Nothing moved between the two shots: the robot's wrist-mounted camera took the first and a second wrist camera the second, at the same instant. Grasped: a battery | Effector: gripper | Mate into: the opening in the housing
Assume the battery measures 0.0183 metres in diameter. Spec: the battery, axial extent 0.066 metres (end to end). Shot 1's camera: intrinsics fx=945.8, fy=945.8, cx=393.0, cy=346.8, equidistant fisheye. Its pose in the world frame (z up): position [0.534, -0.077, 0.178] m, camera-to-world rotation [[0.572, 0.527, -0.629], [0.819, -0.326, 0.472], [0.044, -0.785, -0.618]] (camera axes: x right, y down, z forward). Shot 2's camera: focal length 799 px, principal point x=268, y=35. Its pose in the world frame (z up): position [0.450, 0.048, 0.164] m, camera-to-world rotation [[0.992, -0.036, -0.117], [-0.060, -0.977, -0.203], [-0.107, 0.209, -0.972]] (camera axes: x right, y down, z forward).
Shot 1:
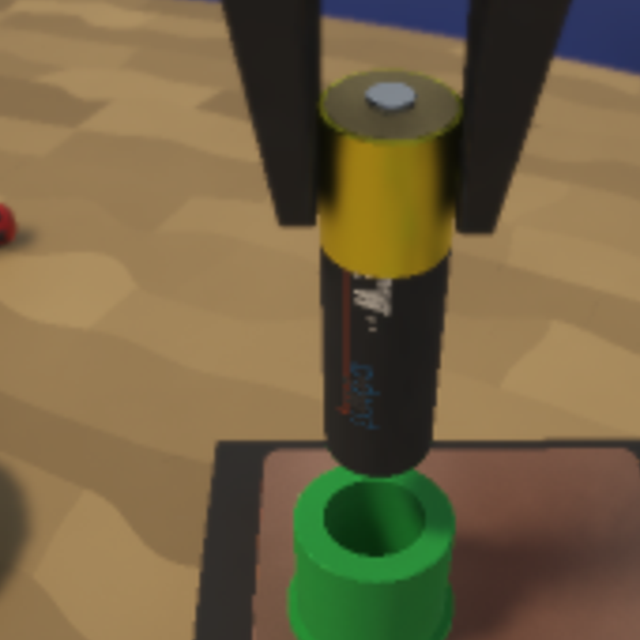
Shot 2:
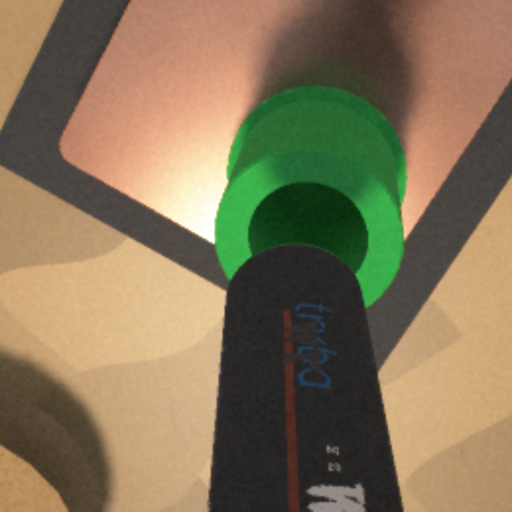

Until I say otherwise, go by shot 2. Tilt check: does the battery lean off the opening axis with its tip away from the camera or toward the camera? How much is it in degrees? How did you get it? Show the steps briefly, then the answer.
Tip at x=294, y=302
30 mm back along its center line: x=303, y=488
If it were straight, that would be at x=270, y=467
The difference has a component of 16.8 px away from the camera
At about 8.82 px/mm, that's 16.8 / 8.82 = 1.9 mm
Its rear end leans asin(1.9 / 30) = 4° that way, so its tip points toward the camera
Answer: Toward, 4°
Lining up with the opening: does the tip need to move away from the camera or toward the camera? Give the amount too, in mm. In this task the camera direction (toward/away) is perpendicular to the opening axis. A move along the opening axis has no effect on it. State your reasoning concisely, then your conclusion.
Shot 2: tip at x=294, y=302, opening at x=307, y=238
Shot 1: tip at x=378, y=436, opening at x=374, y=516
Let g be the gap along the axis, d the offset away from shot 2's camera, and s the offset to the right in shot 2
s ≈ -0.7 mm
In shot 2 it looks 8.4 mm out along the axis: 0.45 g + 0.9 d + 0.01 s = 8.4
In shot 1 it looks 13.7 mm out along the axis: 0.66 g - 0.33 d - 0.67 s = 13.7
Solving: g = 19.8 mm, d = -0.5 mm
Answer: Away, 0.5 mm
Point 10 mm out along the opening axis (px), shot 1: x=376, y=479
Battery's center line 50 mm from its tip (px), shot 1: x=387, y=199
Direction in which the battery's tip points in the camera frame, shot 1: [-0.03, 0.70, 0.72]
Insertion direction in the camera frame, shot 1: [-0.04, 0.79, 0.62]
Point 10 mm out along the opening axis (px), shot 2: x=303, y=269
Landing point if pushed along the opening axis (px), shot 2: x=303, y=235
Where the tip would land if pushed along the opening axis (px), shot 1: x=375, y=513
